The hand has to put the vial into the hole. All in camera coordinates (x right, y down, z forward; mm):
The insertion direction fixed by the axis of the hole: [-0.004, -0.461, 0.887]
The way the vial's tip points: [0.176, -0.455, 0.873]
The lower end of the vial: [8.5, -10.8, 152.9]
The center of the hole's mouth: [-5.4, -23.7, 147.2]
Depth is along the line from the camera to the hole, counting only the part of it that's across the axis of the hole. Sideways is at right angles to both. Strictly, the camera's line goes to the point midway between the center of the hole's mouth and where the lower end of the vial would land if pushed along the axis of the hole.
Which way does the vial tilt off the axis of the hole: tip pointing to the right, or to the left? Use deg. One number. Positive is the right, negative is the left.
10
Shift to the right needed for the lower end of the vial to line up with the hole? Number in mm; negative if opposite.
-13.3
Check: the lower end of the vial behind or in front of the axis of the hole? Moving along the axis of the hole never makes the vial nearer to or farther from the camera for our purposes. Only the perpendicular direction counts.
Behind
